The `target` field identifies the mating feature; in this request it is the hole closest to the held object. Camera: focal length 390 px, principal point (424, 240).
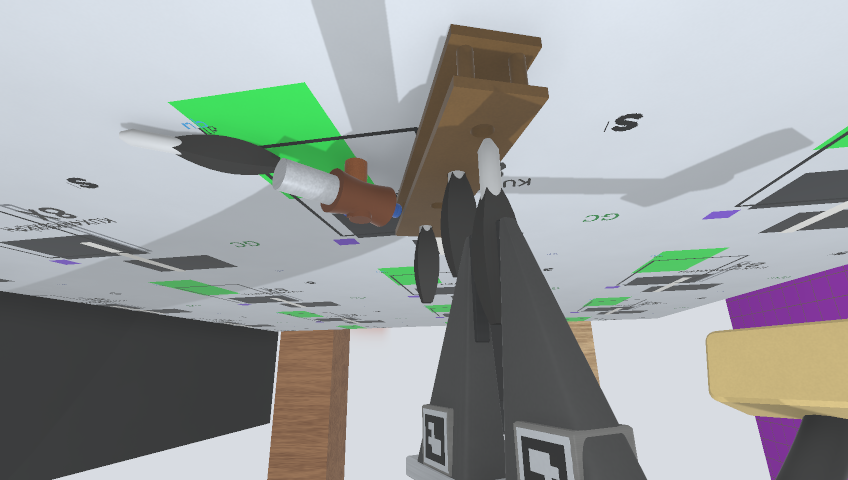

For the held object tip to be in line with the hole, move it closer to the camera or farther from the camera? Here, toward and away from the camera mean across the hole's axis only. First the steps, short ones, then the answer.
Tip at (487, 140), hole at (482, 130)
Gap along the axis ≈ 2.0 mm
Pushed straight in, it lands at (487, 135)
Its miss has a component of 4.7 px farther from the camera
Scale that way ≈ 1.75 px/mm
Offset = 4.7 / 1.75 = 2.7 mm
So: closer

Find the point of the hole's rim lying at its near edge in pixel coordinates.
(481, 123)

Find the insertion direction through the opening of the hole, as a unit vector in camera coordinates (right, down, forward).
[-0.02, -0.95, 0.31]

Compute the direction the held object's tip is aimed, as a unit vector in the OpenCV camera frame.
[-0.02, -0.95, 0.31]

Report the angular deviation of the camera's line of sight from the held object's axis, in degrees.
58°

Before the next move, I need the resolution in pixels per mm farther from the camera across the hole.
1.8
